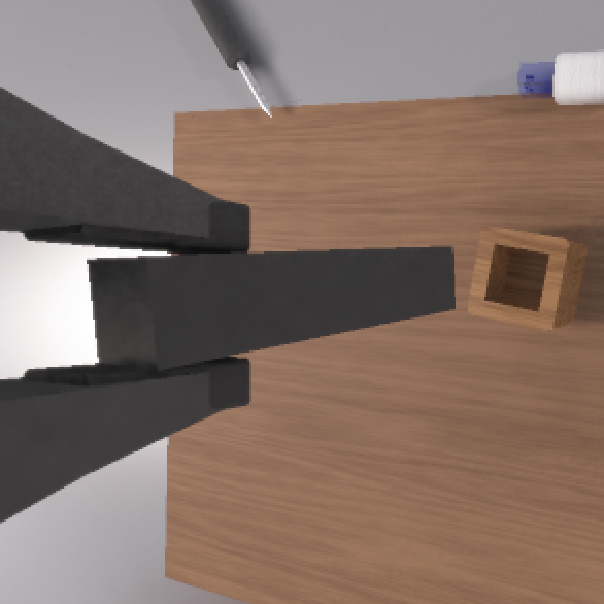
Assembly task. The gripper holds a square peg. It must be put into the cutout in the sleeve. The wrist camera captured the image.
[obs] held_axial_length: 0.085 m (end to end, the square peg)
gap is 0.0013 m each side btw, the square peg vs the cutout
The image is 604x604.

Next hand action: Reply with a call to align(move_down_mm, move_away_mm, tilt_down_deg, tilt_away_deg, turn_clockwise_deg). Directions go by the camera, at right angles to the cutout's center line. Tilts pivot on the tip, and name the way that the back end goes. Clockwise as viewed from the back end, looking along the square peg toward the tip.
align(-0.5, -14.0, -4, -10, 12)
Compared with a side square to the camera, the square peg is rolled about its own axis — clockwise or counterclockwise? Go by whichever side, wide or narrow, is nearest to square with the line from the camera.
clockwise
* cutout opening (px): [516, 277]
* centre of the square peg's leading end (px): [428, 278]
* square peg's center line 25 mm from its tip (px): [370, 284]
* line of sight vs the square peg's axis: 36°
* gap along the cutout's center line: 41.8 mm
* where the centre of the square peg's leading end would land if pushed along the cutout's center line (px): [479, 278]
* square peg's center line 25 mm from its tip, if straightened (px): [384, 277]
